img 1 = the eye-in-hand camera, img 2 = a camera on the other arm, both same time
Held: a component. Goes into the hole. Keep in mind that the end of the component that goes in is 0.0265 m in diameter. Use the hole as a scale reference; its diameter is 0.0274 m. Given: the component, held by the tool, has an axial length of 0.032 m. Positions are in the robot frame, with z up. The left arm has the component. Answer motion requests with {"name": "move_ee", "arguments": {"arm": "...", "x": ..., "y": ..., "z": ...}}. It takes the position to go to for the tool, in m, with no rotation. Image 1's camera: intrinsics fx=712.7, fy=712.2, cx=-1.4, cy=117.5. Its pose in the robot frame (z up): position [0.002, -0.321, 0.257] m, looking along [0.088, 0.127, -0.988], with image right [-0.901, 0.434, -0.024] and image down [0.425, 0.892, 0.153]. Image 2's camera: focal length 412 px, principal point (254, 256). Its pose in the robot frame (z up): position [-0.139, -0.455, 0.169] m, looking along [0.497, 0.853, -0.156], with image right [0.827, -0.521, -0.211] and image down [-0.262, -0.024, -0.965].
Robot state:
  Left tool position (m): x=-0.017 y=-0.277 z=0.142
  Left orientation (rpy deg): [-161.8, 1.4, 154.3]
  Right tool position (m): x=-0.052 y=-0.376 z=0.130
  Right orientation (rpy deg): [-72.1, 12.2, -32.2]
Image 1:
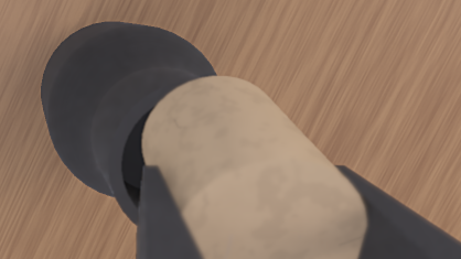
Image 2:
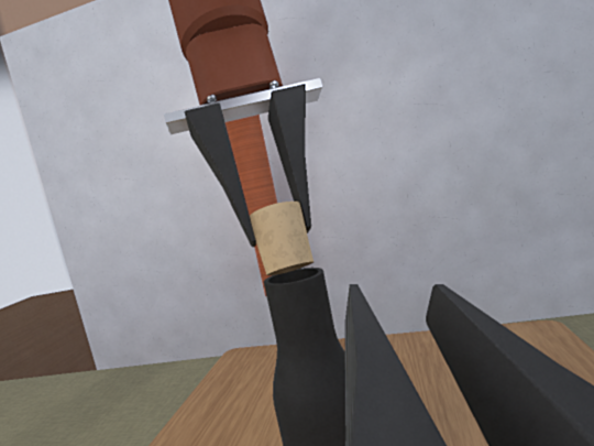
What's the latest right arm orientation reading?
[-72.1, 12.2, -32.2]
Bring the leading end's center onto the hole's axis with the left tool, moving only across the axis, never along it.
{"name": "move_ee", "arguments": {"arm": "left", "x": -0.013, "y": -0.272, "z": 0.142}}
